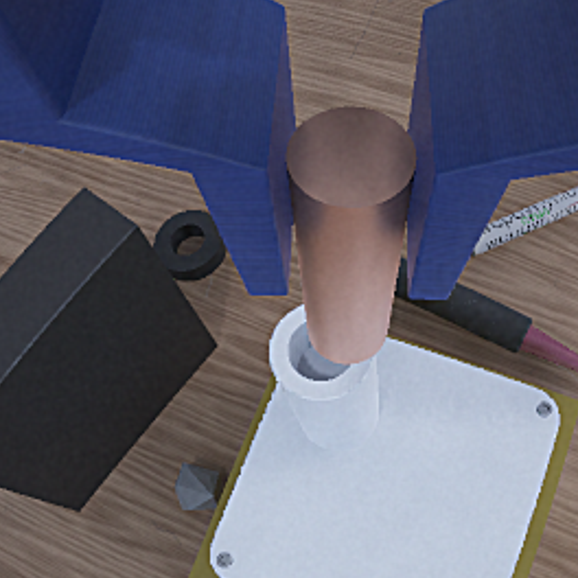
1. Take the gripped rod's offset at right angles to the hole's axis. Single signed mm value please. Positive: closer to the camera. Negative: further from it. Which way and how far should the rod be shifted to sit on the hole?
-5.5
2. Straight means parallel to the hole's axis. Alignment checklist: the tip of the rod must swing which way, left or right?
right
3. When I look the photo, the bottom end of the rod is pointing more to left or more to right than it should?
left
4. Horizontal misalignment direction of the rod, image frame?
right
